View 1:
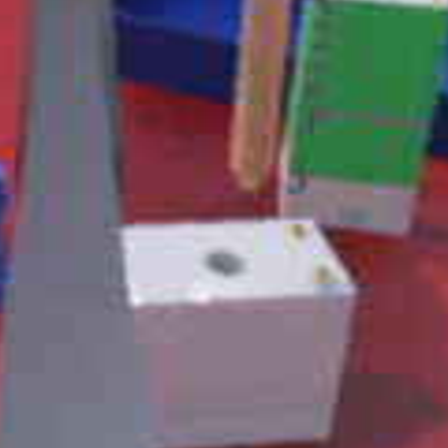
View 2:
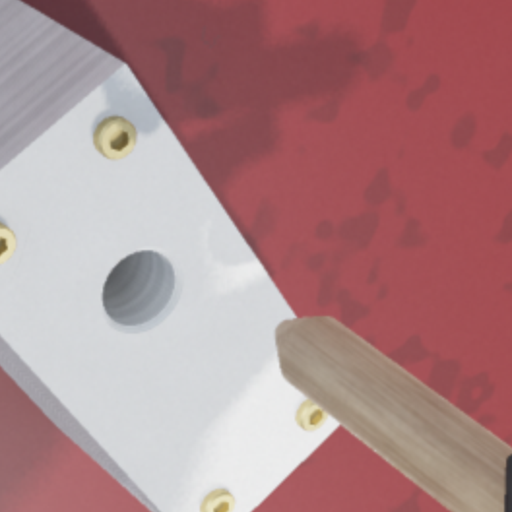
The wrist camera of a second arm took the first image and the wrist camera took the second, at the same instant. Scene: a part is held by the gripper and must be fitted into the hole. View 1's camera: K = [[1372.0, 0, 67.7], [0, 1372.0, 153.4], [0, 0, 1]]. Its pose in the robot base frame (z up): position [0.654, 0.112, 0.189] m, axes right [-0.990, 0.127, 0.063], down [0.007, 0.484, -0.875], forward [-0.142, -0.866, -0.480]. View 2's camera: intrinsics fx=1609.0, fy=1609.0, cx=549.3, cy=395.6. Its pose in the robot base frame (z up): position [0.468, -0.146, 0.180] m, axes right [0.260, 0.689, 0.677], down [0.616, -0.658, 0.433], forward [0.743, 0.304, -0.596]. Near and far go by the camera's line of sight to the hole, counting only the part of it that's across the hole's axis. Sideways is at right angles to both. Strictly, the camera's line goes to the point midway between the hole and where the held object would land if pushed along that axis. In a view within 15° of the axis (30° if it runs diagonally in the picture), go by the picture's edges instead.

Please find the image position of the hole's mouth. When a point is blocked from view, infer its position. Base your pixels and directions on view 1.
(227, 261)
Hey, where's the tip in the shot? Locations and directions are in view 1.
(249, 187)
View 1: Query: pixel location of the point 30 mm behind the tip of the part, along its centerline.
(263, 45)
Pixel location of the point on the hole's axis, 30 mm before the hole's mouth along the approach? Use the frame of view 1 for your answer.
(245, 131)
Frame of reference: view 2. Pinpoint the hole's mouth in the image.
(142, 290)
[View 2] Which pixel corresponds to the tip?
(284, 330)
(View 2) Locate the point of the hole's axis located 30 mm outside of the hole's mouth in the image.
(300, 408)
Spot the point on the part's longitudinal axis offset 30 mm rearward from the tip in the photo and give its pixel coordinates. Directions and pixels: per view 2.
(471, 472)
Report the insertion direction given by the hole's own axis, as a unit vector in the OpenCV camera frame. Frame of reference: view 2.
[-0.68, -0.43, 0.60]
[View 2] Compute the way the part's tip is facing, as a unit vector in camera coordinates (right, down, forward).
[-0.68, -0.47, 0.57]
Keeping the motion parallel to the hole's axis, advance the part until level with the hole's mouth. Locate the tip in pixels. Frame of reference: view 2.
(177, 254)
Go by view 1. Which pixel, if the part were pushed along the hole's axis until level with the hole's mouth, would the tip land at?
(236, 276)
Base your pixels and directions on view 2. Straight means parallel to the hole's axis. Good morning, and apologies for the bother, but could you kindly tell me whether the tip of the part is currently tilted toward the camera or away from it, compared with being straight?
Toward
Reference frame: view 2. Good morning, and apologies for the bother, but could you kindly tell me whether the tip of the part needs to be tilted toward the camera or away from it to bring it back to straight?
Away
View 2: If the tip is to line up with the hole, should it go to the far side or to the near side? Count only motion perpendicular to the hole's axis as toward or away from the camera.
Near side
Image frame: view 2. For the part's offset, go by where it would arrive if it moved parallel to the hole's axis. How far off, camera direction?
0.9 mm too far from the camera.
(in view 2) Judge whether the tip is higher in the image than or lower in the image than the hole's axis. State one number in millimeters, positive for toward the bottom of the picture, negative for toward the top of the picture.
-5.5
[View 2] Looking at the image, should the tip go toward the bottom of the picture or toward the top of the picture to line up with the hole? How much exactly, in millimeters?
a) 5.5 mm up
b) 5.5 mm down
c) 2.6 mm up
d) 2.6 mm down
b
